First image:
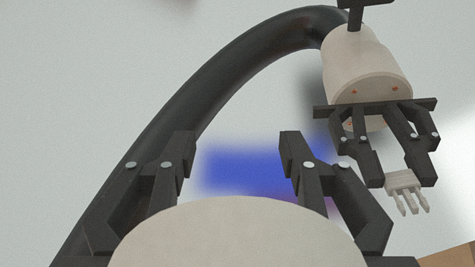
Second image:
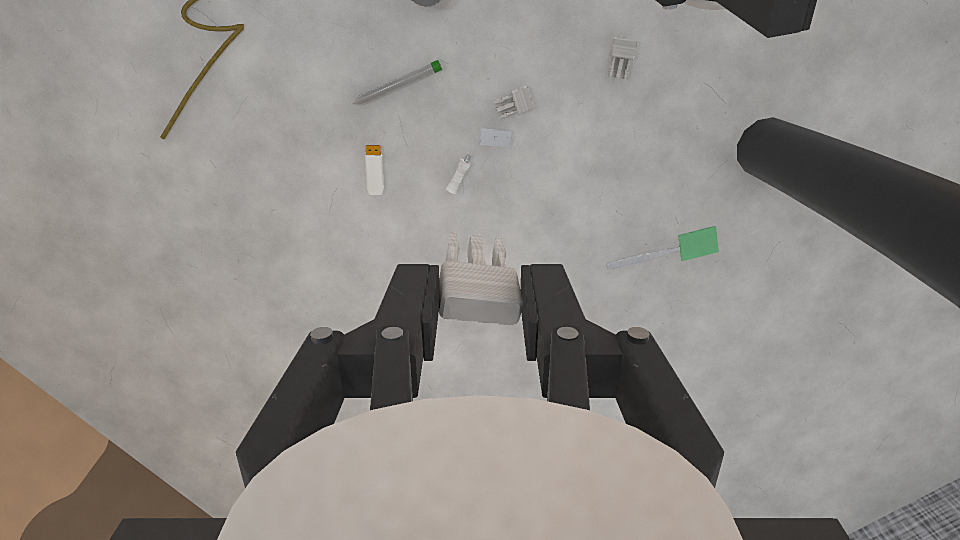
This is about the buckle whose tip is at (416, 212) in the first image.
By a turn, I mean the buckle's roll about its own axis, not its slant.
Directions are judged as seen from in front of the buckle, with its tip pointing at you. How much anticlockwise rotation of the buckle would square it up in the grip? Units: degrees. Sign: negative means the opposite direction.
-10
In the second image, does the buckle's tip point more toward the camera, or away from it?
Away
